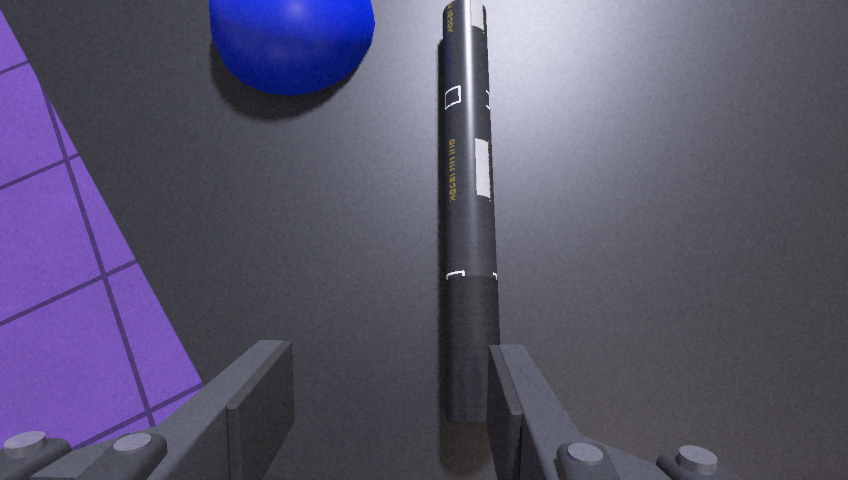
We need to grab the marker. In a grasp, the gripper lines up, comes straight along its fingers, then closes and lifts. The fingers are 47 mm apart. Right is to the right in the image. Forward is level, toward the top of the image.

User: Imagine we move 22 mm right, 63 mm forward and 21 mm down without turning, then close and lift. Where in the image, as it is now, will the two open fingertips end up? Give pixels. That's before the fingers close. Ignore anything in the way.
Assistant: [395, 179] and [543, 181]

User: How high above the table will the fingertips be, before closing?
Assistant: 12 mm

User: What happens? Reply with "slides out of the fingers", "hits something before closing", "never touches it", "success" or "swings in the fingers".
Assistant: success

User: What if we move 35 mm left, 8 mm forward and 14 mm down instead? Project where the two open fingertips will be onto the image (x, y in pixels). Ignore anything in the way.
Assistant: [184, 351] and [352, 354]

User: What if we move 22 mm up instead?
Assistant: [265, 379] and [499, 384]
